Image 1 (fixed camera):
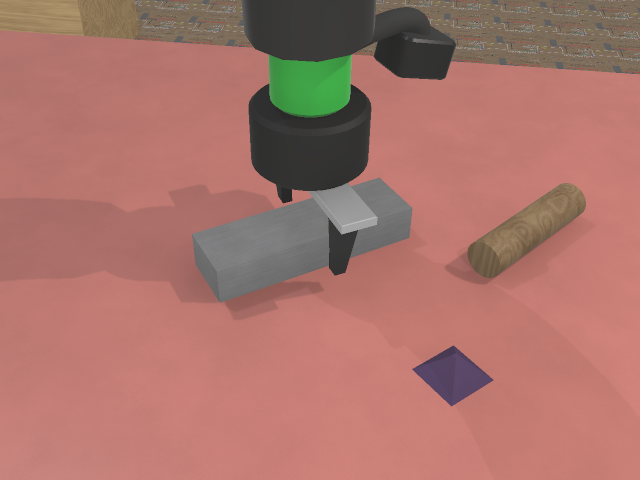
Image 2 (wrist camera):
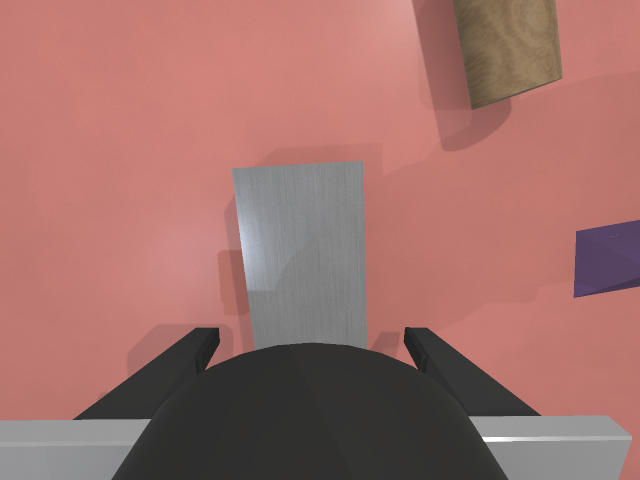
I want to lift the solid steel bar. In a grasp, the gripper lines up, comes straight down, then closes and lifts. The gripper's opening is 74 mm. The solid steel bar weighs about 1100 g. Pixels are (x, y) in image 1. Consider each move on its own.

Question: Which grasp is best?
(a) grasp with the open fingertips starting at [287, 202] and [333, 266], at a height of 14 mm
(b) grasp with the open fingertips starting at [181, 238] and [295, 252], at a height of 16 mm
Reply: (a)
